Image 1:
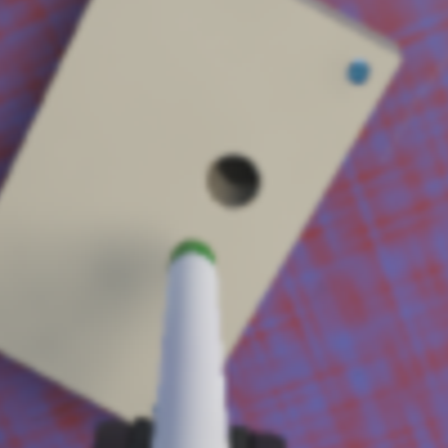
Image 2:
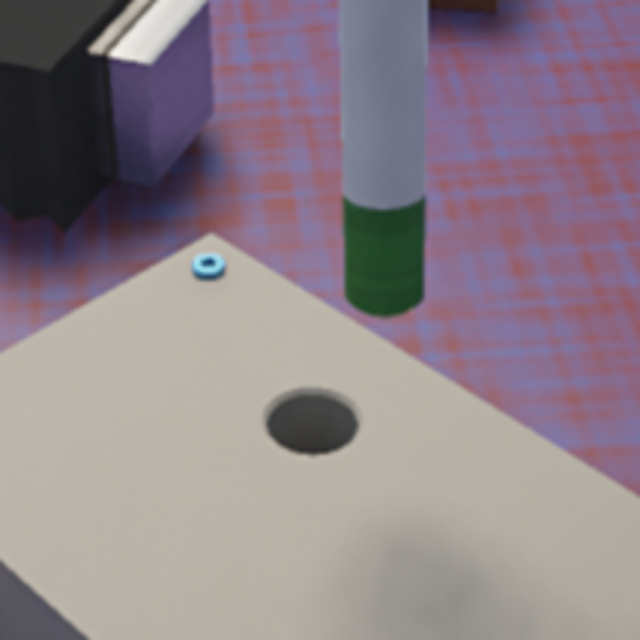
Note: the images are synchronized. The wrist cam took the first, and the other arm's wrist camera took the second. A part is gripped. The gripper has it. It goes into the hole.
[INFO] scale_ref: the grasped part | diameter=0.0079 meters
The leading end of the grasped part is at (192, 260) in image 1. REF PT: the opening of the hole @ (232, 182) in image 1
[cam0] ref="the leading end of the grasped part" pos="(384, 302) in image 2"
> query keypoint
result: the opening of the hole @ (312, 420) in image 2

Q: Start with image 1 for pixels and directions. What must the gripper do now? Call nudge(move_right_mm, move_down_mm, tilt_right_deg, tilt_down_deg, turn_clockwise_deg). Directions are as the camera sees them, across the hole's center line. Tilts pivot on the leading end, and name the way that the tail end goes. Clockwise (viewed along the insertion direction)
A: nudge(4.7, -9.1, -6, 3, 0)
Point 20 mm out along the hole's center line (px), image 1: (222, 206)
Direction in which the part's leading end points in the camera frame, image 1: [0.05, -0.33, 0.94]
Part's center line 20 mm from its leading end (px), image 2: (383, 120)
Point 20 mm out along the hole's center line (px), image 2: (310, 275)
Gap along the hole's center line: 22.3 mm
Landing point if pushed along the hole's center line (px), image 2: (381, 467)
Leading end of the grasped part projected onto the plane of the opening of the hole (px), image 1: (205, 229)

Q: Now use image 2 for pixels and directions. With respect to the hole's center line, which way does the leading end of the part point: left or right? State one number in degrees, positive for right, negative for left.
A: +1
